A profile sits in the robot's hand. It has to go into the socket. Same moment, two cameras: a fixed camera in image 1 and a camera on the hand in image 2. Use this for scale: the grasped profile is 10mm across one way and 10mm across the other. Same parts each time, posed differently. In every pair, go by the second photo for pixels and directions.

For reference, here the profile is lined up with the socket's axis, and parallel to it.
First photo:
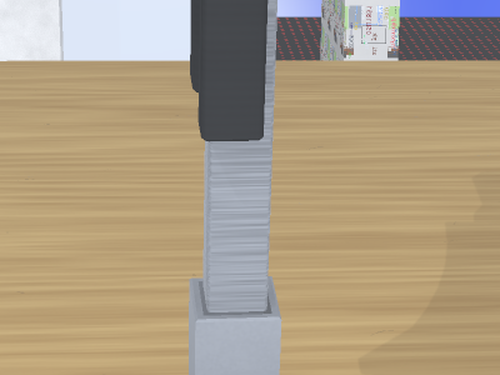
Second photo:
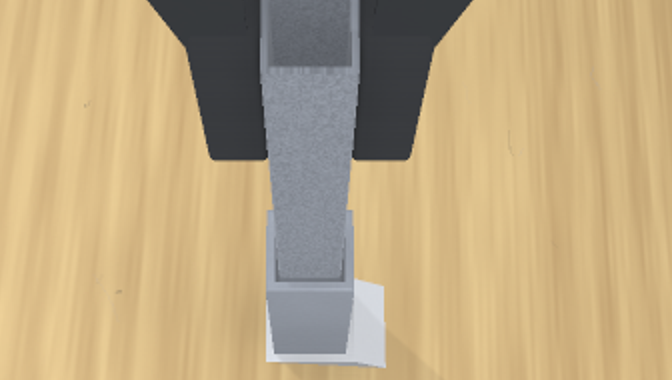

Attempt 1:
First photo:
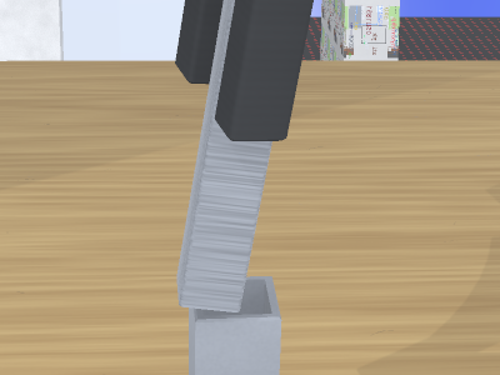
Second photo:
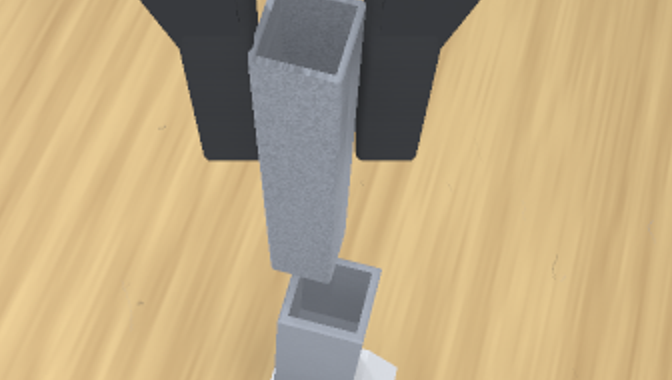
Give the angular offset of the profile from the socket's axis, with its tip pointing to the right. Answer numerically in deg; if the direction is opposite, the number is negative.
2.1
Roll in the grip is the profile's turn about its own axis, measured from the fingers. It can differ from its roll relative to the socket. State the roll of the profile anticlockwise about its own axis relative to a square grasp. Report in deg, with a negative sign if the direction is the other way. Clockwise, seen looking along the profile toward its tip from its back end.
-16.0
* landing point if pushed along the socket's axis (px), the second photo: [307, 260]
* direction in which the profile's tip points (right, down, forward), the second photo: [0.00, 0.29, 0.96]

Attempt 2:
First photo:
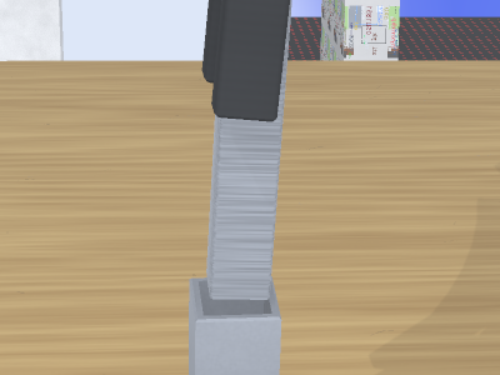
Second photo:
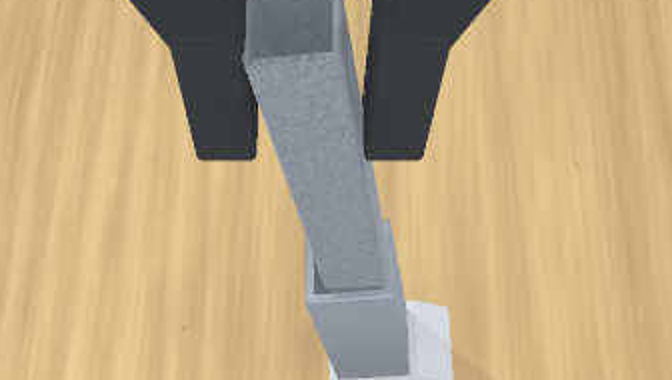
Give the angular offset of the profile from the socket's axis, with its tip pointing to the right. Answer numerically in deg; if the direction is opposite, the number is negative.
-0.3
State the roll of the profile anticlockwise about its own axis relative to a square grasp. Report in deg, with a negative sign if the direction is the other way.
-0.1
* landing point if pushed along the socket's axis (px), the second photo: [356, 262]
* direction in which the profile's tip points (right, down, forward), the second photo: [0.15, 0.33, 0.93]

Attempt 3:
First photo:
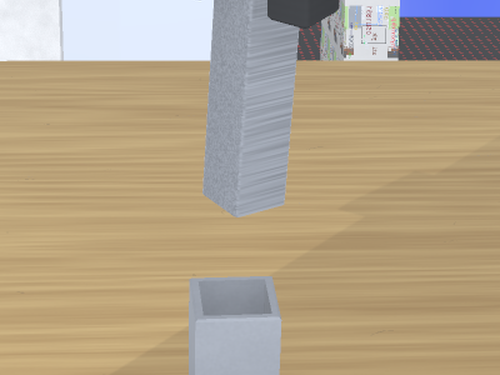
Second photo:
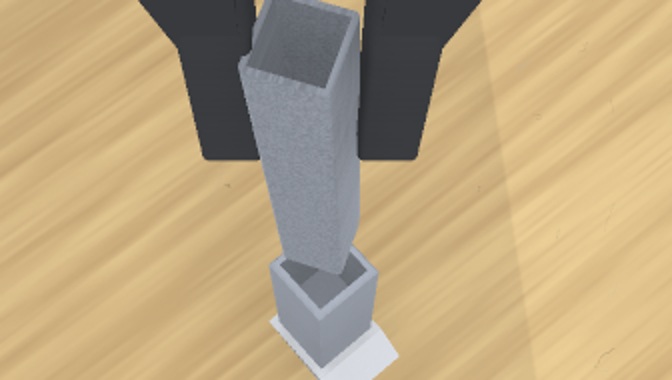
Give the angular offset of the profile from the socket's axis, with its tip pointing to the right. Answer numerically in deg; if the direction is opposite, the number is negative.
1.7
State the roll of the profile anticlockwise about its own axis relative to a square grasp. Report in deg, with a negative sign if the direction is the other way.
-19.2
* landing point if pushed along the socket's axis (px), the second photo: [322, 275]
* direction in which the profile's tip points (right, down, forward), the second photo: [0.05, 0.24, 0.97]

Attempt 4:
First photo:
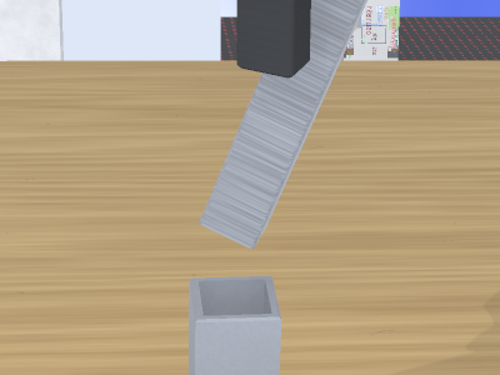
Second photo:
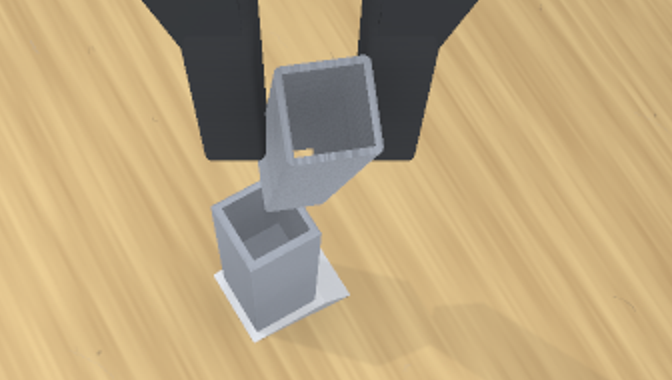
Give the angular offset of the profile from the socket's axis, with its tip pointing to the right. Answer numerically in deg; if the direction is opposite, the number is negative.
-3.1
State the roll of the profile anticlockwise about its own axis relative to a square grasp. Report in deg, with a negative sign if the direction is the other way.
8.7
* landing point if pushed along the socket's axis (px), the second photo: [290, 206]
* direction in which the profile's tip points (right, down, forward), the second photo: [-0.09, -0.06, 0.99]

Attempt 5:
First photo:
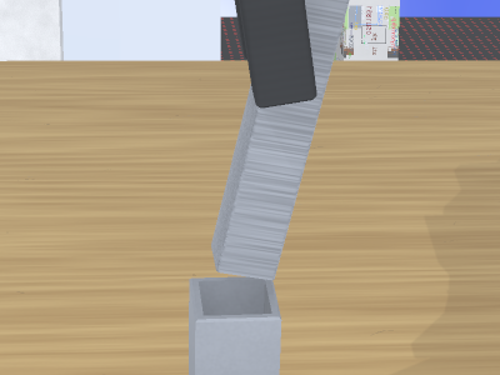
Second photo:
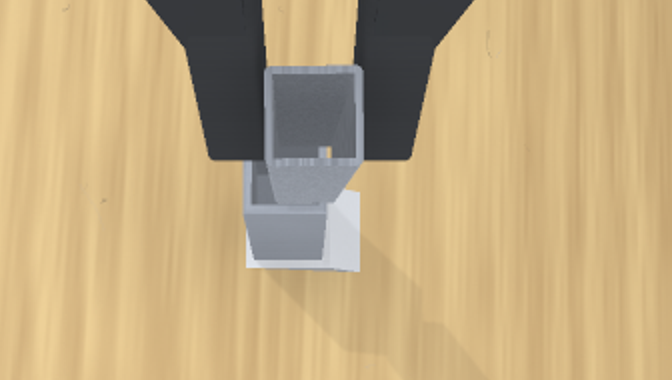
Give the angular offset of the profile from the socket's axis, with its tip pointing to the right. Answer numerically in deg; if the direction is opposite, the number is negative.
-0.4
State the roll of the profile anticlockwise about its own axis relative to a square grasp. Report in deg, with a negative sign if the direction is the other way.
0.8
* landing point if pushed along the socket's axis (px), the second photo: [305, 181]
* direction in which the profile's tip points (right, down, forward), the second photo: [-0.02, -0.08, 1.00]
